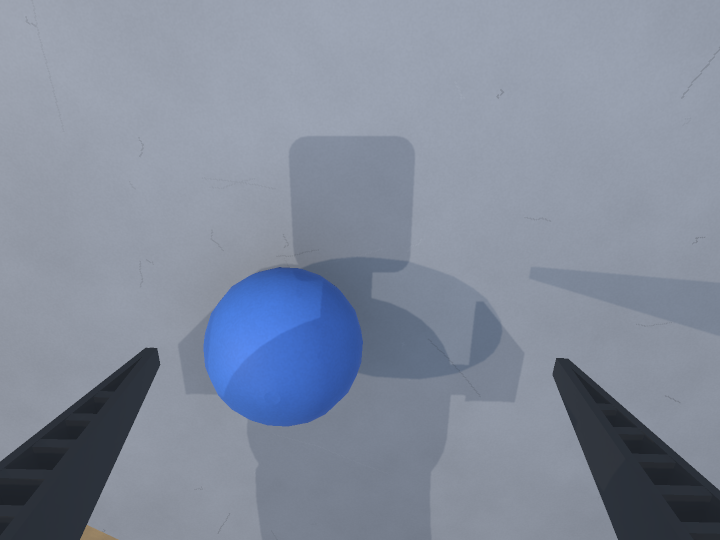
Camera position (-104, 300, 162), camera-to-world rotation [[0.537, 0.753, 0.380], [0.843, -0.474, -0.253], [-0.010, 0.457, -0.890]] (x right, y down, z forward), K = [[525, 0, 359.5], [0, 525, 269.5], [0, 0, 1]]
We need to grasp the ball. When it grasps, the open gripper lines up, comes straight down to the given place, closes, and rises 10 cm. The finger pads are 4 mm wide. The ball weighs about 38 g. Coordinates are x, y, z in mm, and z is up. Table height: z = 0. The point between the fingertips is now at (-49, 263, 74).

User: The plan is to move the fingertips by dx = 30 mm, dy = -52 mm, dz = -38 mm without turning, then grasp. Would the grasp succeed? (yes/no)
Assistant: no

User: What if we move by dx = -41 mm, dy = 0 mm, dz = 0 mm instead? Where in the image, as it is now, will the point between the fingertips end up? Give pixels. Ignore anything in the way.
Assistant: (232, 203)

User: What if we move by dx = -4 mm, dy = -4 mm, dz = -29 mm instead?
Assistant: (338, 288)

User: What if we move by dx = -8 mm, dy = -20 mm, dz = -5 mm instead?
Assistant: (261, 358)

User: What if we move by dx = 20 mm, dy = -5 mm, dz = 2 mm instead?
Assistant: (386, 439)
